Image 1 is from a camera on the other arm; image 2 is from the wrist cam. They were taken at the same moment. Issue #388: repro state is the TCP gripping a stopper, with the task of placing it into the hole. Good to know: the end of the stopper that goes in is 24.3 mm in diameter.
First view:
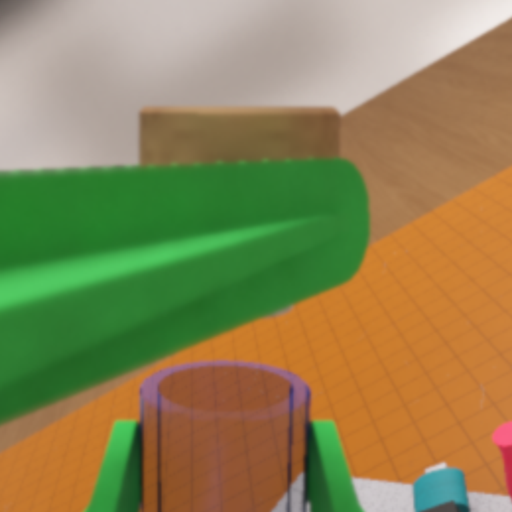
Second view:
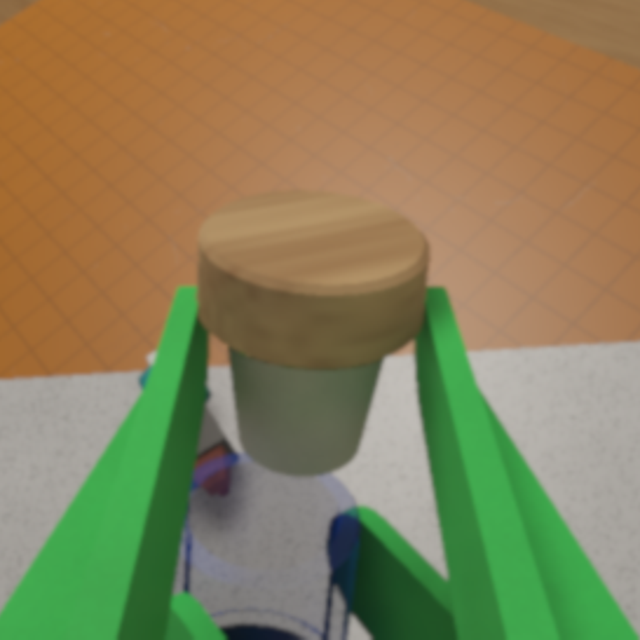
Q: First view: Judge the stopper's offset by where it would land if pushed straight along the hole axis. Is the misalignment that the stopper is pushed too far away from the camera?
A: No
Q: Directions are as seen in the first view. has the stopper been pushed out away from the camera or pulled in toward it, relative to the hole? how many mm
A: pulled in toward the camera, 4.9 mm
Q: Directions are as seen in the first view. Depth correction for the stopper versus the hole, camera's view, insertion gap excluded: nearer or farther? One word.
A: farther
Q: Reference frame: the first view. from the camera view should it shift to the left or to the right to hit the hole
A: to the left
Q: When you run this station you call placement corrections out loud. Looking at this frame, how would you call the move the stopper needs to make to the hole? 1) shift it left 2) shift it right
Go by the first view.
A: 1
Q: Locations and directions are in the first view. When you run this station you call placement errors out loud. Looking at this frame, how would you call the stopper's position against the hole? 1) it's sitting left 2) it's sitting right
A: 2
